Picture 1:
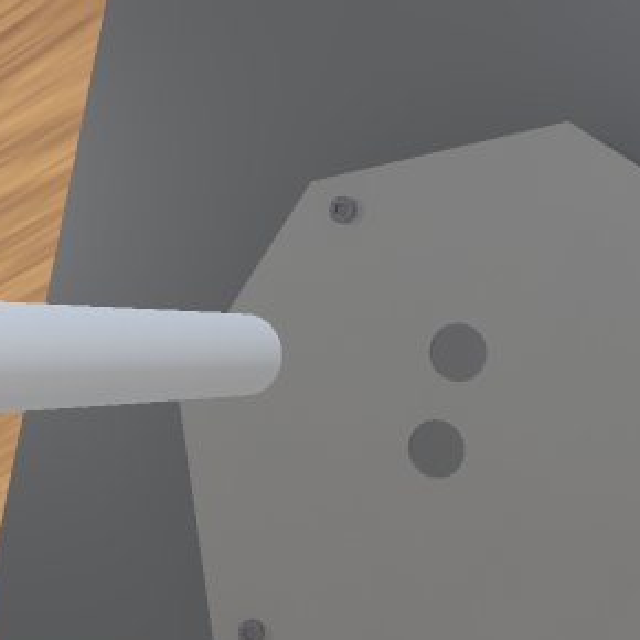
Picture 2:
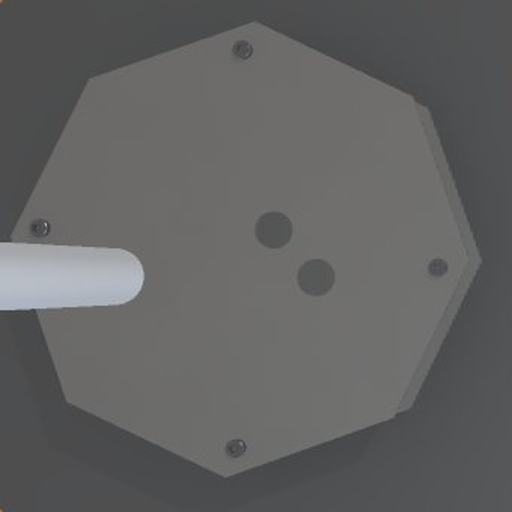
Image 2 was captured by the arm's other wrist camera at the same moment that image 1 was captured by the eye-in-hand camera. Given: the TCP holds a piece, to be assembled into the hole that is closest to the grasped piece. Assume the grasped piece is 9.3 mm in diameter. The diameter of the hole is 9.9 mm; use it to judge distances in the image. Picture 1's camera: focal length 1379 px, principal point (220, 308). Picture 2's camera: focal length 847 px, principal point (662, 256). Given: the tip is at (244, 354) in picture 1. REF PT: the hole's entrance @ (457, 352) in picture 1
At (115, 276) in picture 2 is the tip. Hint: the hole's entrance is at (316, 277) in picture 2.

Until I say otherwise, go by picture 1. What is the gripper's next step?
It's lined up and straight, so slide it straight in.
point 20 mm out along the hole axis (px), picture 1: (419, 352)
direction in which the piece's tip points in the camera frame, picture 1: [0.45, 0.03, 0.89]
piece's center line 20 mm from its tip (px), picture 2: (24, 276)
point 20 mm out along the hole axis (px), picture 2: (282, 277)
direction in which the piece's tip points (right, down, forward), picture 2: [-0.01, 0.03, 1.00]
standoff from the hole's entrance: 82.5 mm
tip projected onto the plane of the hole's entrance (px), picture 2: (315, 277)
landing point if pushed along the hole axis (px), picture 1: (457, 353)
